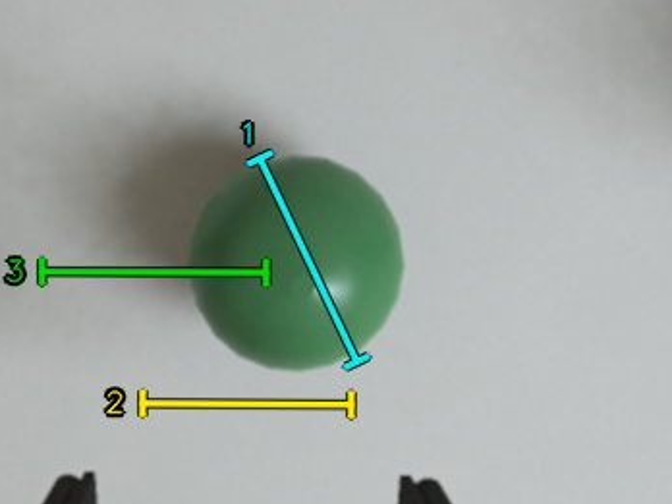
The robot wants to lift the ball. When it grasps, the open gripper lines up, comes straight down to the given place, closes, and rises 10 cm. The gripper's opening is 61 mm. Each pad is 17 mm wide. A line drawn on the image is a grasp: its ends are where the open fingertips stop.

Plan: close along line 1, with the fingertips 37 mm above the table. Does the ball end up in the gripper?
Yes.
